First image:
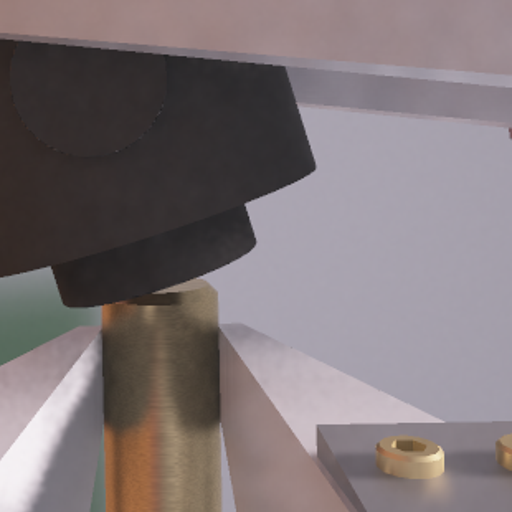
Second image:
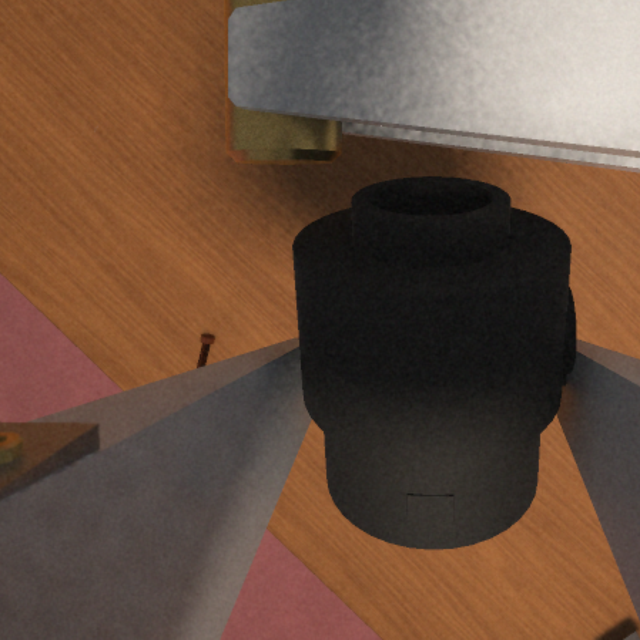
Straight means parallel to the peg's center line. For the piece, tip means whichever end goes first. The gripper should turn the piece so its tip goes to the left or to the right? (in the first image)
So the tip goes to the left.
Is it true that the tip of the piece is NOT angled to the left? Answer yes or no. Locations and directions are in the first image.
yes
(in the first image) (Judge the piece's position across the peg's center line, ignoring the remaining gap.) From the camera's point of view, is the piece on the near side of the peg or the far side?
The near side.
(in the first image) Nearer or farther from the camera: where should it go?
farther
